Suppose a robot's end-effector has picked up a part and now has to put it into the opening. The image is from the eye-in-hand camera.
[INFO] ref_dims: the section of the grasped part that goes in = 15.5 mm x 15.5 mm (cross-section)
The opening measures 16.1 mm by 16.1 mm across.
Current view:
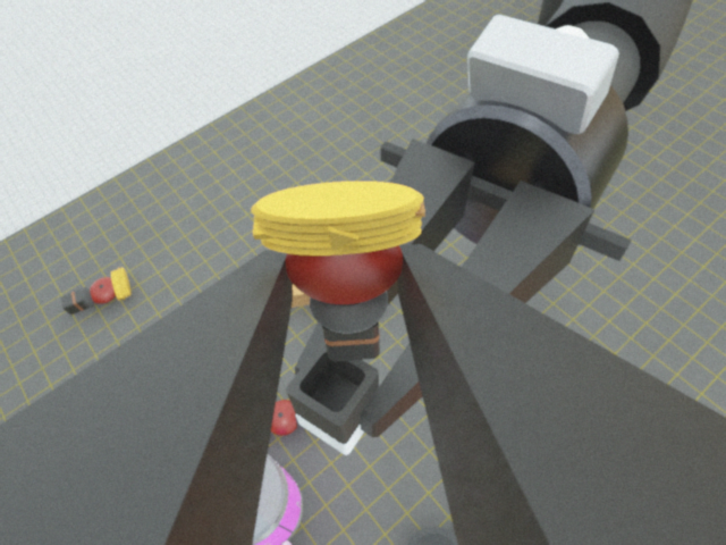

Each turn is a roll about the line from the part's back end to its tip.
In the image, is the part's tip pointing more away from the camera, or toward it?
Away
